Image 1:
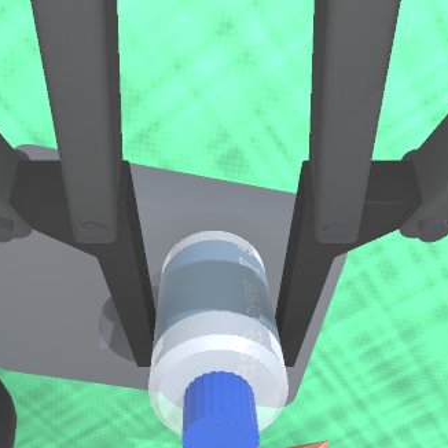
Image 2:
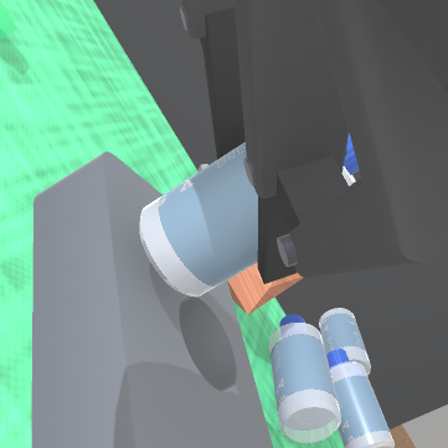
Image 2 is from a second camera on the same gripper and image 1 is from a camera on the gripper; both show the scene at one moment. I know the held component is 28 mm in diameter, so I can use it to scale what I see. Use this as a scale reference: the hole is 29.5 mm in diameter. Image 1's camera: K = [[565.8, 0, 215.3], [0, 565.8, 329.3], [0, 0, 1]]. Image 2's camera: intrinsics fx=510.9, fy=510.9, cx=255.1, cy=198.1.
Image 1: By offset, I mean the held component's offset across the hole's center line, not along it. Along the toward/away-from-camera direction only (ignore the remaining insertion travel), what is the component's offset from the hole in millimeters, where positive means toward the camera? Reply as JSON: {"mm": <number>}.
{"mm": 24}
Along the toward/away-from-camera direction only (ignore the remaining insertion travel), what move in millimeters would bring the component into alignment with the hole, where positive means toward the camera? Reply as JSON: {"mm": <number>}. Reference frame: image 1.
{"mm": -24}
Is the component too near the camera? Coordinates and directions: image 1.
Yes
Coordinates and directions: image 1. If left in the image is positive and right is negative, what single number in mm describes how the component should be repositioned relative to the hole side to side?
+18 mm
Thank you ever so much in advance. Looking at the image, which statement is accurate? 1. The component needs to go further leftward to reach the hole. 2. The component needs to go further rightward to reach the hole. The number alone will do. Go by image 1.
1
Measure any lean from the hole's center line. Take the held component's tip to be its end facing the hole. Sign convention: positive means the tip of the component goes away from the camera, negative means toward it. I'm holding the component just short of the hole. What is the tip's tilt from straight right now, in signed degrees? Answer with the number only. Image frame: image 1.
2
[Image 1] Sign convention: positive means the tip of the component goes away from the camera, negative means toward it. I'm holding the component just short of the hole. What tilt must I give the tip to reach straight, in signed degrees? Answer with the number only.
-2
